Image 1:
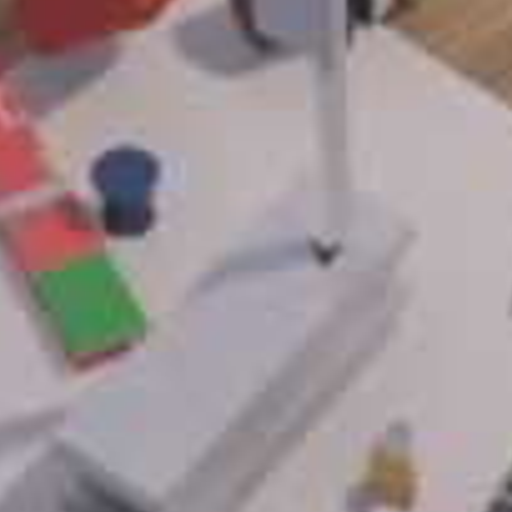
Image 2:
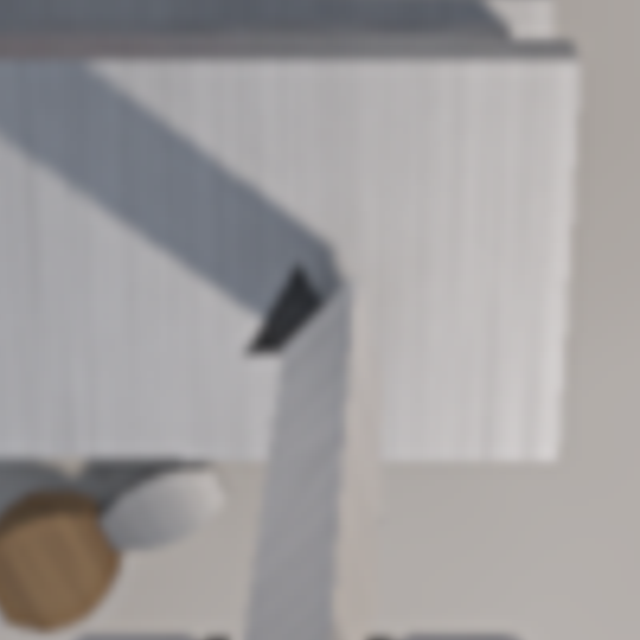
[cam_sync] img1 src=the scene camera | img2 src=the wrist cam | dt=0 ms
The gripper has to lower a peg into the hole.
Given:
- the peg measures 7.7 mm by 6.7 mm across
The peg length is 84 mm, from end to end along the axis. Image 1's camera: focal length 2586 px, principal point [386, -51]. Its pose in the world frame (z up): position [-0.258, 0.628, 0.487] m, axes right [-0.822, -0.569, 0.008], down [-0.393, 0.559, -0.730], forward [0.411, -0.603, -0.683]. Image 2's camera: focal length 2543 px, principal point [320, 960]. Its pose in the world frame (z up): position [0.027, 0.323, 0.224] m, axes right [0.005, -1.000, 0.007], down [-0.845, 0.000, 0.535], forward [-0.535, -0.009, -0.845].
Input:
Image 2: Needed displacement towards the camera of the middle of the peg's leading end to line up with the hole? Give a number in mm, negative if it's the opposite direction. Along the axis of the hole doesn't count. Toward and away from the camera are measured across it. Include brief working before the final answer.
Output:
Image 2: leading end at [341, 330], hole at [298, 323]
Image 1: leading end at [333, 237], hole at [325, 253]
Let g be the gap along the axis, d the offset away from image 2's camera, and s the offset to the right in image 2
s ≈ 3.1 mm
In image 2 it looks 0.5 mm out along the axis: 0.31 g + 0.95 d - 0.02 s = 0.5
In image 1 it looks 3.5 mm out along the axis: 0.65 g - 0.44 d + 0.63 s = 3.5
Solving: g = 2.3 mm, d = -0.2 mm
Final answer: -0.2

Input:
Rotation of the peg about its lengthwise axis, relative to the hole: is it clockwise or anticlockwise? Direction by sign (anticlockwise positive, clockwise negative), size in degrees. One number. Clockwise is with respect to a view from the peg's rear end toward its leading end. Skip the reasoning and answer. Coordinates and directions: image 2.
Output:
-13

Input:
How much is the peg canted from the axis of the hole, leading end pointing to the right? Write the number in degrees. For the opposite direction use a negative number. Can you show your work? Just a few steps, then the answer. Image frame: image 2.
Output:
Leading end at [341, 330]
50 mm back along its center line: [318, 617]
If it were straight, that would be at [353, 616]
The difference has a component of 35.1 px to the left
At about 17.57 px/mm, that's 35.1 / 17.57 = 2.0 mm
Its rear end leans asin(2.0 / 50) = 2° that way, so its leading end points to the right
Final answer: 2

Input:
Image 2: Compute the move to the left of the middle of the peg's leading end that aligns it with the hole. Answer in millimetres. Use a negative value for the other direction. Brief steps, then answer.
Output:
Leading end at [341, 330], hole at [298, 323]
Gap along the axis ≈ 2.3 mm
Pushed straight in, it lands at [340, 320]
Its miss has a component of 42.3 px to the right
Scale that way ≈ 13.46 px/mm
Offset = 42.3 / 13.46 = 3.1 mm
Final answer: 3.1
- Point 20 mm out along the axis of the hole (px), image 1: [325, 194]
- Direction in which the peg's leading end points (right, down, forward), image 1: [0.01, 0.71, 0.71]
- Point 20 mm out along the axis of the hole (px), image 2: [298, 418]
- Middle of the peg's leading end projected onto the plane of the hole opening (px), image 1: [333, 244]

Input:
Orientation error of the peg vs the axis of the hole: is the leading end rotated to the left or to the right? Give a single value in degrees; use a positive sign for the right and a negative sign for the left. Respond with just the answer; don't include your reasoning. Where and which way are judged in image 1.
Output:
1
